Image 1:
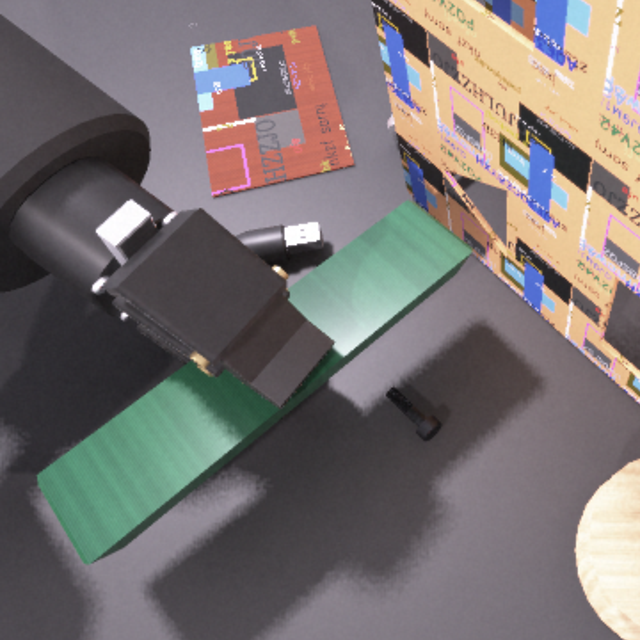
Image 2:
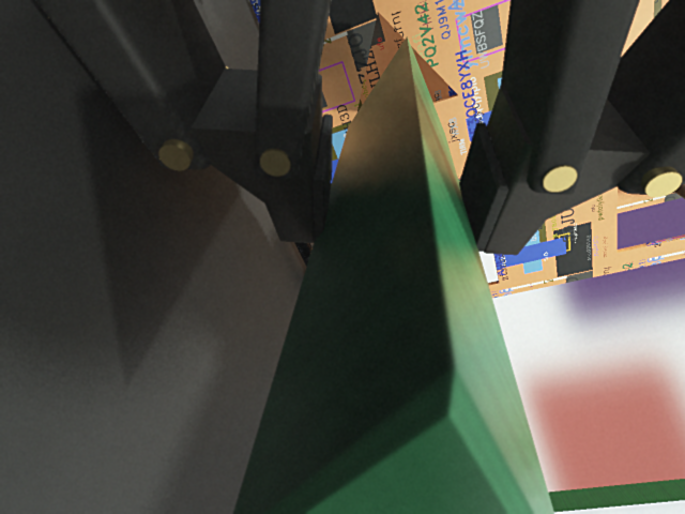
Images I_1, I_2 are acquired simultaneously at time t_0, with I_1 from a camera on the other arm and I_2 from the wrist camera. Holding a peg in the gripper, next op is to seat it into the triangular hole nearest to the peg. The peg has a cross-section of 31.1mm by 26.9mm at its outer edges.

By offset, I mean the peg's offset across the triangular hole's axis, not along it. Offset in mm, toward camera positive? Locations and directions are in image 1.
0.8 mm
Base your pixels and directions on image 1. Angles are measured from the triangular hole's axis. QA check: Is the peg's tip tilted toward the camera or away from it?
The tip is tilted 2° toward the camera.
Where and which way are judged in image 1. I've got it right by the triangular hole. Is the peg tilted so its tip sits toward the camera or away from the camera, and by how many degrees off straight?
Tip toward the camera, 2°
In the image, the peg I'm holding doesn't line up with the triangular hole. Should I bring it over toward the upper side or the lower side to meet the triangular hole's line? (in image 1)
upper
